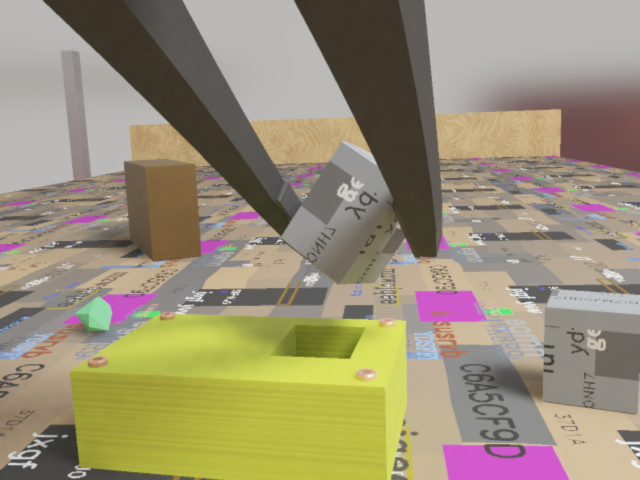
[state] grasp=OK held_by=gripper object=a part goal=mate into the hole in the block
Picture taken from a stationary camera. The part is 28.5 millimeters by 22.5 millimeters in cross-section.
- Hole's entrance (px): (320, 340)
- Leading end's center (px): (328, 262)
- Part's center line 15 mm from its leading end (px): (355, 221)
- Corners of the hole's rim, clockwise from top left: (295, 324), (365, 327), (350, 359), (269, 355)
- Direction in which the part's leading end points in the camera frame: [-0.53, 0.82, 0.20]
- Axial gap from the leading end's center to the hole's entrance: 2.4 cm
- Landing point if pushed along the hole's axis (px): (331, 339)

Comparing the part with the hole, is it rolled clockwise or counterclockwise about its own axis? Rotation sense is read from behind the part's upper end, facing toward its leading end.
Clockwise

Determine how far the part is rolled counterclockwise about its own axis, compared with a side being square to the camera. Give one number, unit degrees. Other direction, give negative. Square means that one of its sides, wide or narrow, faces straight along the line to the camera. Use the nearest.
-20

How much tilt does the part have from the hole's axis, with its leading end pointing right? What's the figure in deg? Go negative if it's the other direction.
-34

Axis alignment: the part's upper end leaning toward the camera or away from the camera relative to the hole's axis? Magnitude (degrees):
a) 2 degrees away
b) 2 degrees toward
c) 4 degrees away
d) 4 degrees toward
d

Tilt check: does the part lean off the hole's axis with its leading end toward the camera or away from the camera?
Away
